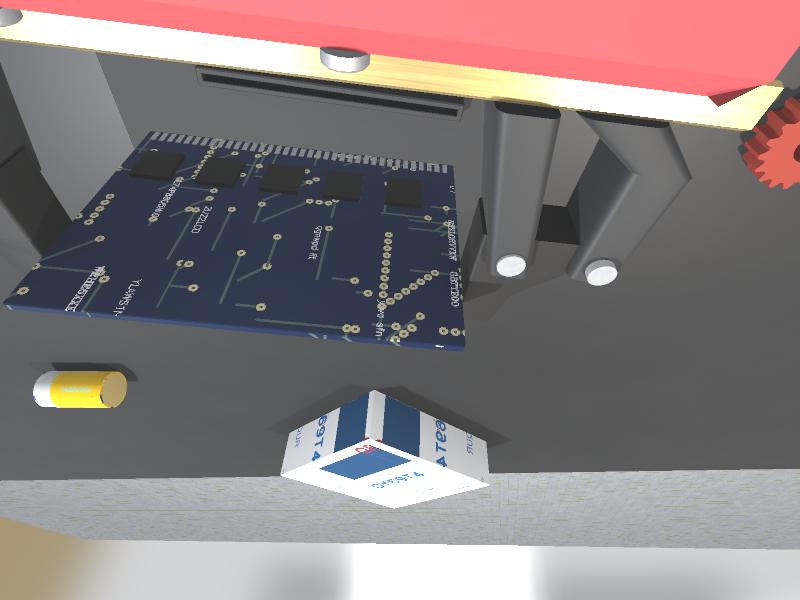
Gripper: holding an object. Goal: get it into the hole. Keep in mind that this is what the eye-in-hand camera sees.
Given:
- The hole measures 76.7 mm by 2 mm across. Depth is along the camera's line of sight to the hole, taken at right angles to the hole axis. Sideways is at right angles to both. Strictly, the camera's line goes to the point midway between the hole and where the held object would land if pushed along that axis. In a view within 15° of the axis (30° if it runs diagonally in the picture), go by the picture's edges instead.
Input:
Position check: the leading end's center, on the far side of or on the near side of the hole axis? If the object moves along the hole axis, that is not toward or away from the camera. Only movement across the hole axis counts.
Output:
Far side

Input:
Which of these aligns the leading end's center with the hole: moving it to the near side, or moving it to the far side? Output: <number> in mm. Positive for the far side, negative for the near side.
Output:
-1.5

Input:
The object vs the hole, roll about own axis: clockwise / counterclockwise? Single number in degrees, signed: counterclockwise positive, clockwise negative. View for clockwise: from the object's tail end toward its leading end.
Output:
+1

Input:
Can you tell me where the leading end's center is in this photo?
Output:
(304, 151)

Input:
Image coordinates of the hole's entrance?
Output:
(332, 95)

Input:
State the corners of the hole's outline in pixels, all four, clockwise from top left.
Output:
(205, 74), (454, 109), (452, 115), (207, 81)

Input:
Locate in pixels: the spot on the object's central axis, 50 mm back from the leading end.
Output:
(250, 300)

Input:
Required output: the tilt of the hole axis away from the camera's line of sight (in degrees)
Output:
26°

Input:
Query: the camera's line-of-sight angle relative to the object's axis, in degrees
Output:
33°

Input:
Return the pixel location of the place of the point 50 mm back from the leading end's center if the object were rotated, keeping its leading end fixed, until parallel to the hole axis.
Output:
(250, 300)

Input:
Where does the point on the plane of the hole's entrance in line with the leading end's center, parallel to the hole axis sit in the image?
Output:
(324, 97)
